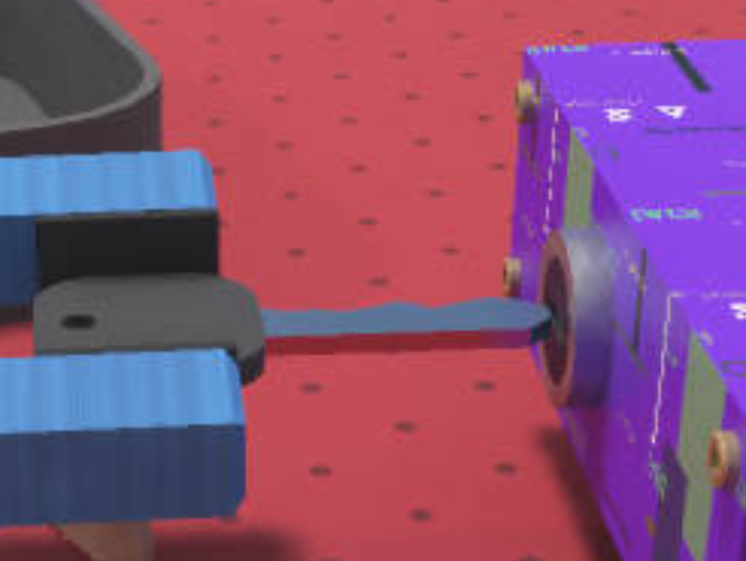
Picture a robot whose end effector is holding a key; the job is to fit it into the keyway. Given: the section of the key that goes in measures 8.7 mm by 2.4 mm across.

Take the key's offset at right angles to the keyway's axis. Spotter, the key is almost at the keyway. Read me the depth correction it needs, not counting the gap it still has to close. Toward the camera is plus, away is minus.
-2.8 mm
